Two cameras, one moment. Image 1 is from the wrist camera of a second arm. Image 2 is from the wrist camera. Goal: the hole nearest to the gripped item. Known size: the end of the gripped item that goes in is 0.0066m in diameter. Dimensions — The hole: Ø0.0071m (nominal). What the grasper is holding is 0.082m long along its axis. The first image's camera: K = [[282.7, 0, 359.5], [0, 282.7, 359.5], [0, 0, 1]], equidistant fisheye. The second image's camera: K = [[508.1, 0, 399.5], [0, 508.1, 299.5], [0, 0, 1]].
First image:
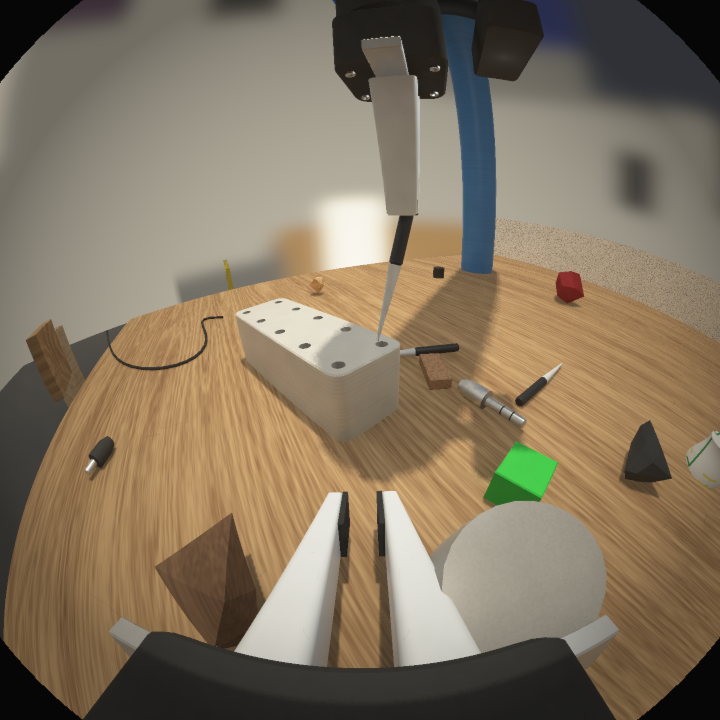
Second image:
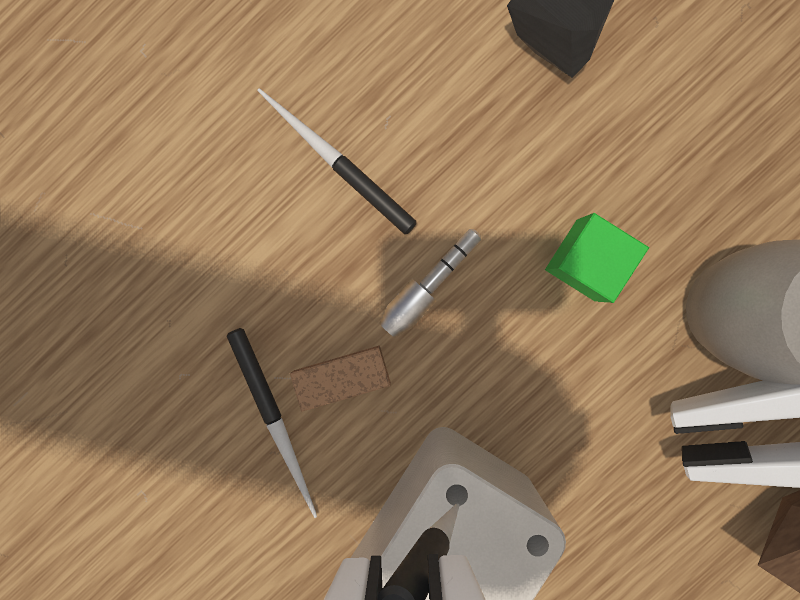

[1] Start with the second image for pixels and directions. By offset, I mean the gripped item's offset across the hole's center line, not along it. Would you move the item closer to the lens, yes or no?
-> Yes

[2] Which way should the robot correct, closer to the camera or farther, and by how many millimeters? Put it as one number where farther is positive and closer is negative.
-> -2.3 mm

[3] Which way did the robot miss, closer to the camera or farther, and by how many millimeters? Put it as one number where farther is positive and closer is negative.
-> +2.3 mm

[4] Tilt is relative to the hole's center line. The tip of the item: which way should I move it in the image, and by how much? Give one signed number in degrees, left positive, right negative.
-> 10°

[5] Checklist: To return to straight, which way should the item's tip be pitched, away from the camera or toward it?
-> The tip should be pitched 14° toward the camera.

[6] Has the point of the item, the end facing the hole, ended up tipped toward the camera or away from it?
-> Away from it
